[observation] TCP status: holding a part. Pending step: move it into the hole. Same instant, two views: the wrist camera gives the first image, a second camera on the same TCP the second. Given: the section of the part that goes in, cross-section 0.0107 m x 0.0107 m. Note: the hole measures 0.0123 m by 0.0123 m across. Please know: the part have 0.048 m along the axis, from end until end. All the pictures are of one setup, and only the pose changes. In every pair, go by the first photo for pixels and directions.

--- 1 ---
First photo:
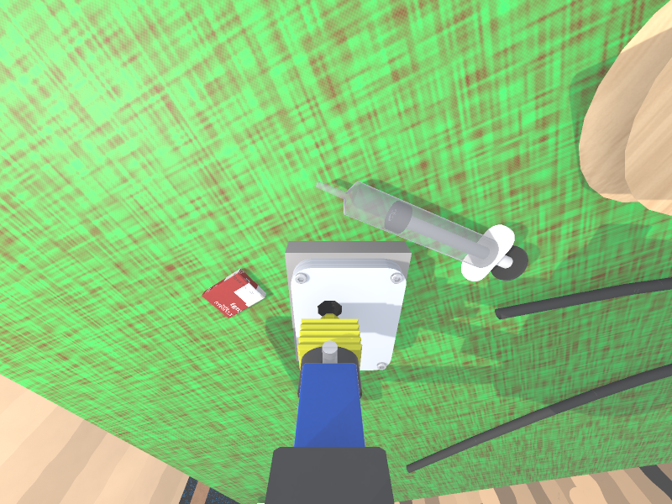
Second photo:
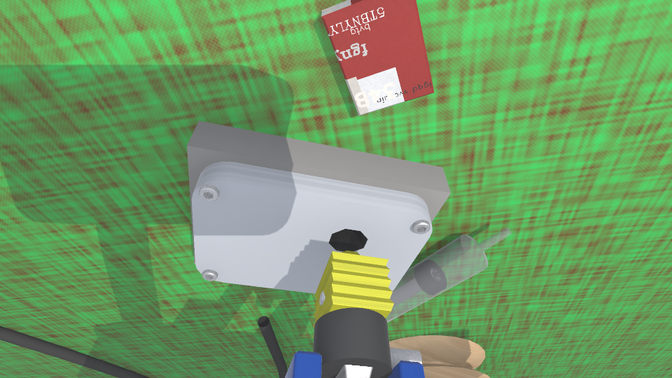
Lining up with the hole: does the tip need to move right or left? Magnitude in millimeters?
0.0 mm

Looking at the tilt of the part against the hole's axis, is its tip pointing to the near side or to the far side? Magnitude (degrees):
0°

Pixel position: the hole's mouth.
[329, 309]

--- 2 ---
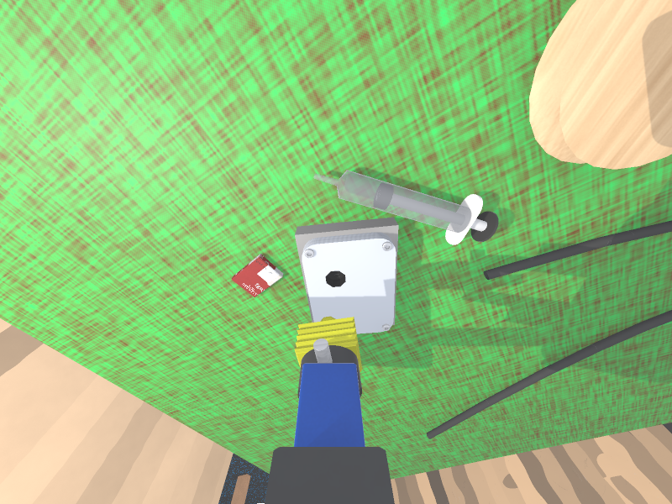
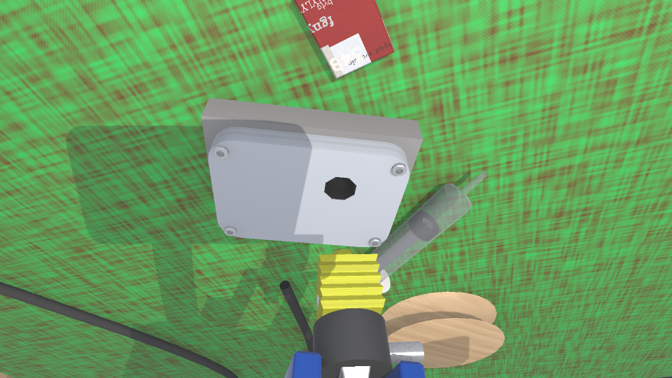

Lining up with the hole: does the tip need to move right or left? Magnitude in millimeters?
right, 4.2 mm

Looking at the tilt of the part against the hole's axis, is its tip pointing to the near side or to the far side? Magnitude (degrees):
far side, 4°

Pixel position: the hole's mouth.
[335, 279]

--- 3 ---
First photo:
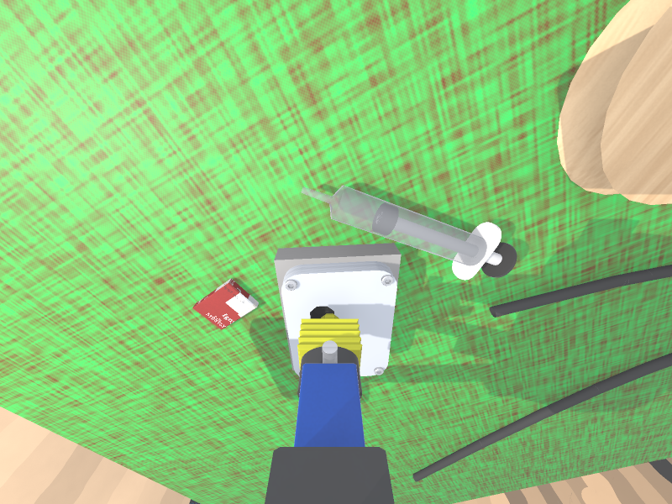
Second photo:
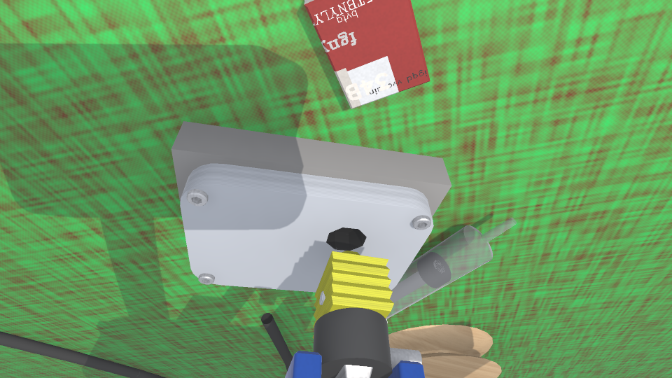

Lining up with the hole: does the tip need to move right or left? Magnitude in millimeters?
left, 3.8 mm

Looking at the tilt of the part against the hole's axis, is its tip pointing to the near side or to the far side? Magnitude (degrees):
near side, 2°

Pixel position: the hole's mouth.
[322, 315]

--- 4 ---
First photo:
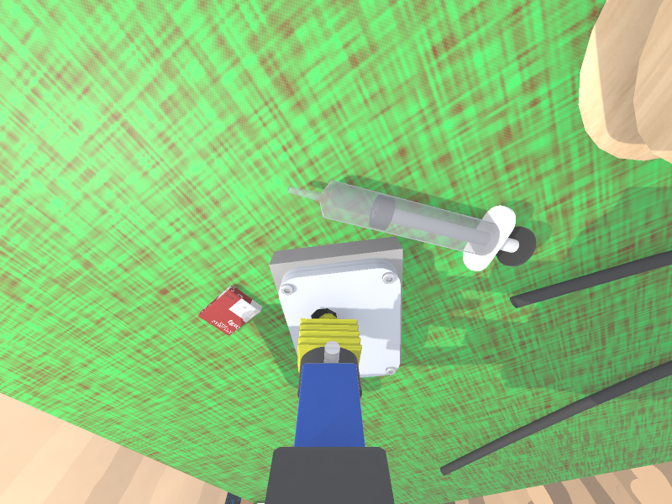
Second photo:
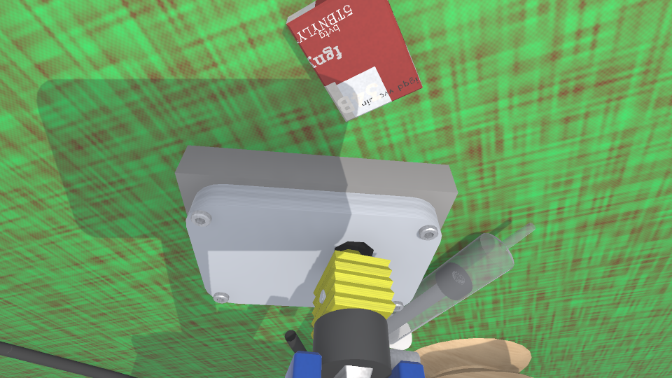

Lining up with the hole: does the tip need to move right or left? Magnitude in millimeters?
left, 1.9 mm

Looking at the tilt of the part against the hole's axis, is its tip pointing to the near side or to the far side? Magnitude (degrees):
0°

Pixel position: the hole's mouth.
[324, 318]

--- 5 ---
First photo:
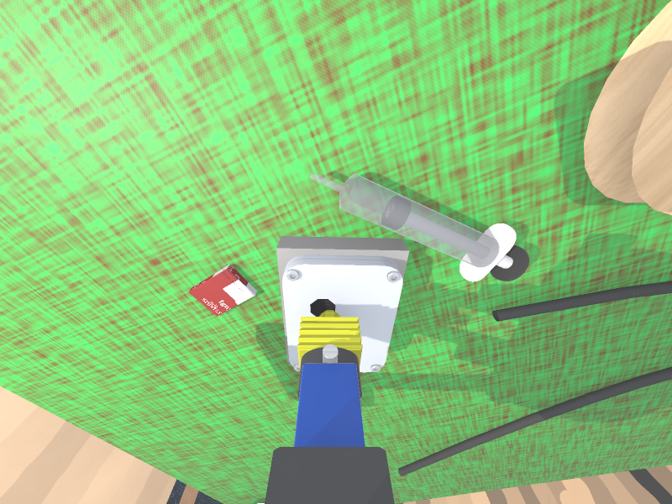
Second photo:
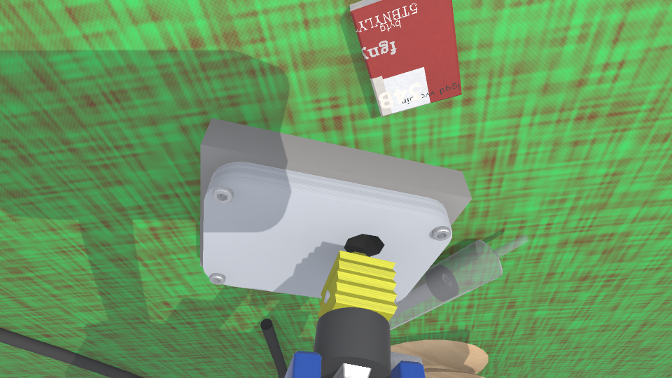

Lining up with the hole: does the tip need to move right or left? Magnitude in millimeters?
left, 3.5 mm

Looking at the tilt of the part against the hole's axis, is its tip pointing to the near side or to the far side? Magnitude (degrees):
near side, 5°

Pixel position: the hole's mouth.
[322, 308]
